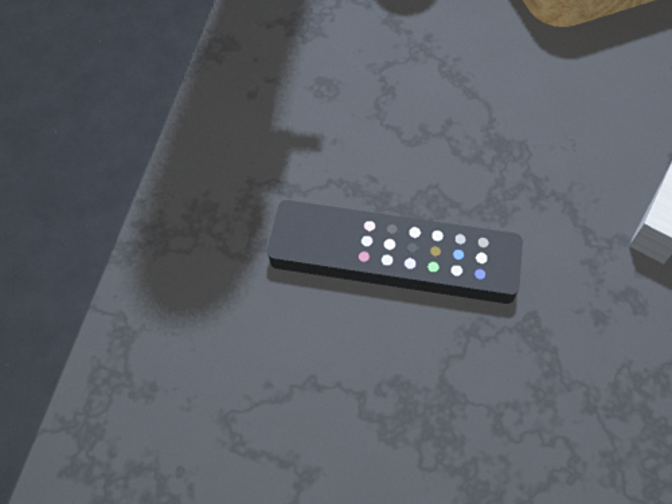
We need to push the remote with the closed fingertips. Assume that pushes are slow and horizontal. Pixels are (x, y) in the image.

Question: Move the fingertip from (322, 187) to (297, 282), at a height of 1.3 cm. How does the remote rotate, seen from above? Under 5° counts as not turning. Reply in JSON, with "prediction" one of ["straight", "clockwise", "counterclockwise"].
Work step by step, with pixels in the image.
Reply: In the image, it goes mostly down.
The center of mass is at (394, 251).
The push's line passes left of the center of mass.
Pushing down, left of the center of mass, turns it counterclockwise.
Answer: {"prediction": "counterclockwise"}
